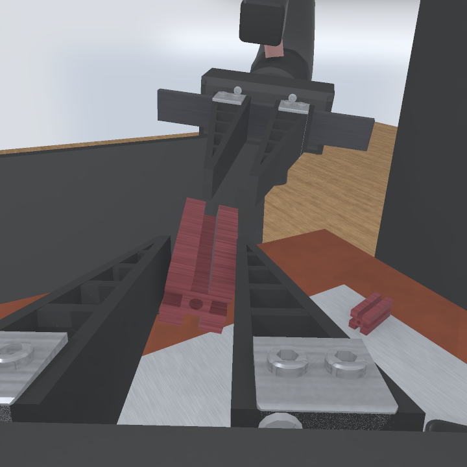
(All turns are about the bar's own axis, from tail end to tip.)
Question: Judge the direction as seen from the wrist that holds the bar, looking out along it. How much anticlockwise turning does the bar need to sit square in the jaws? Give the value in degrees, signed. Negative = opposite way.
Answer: 13
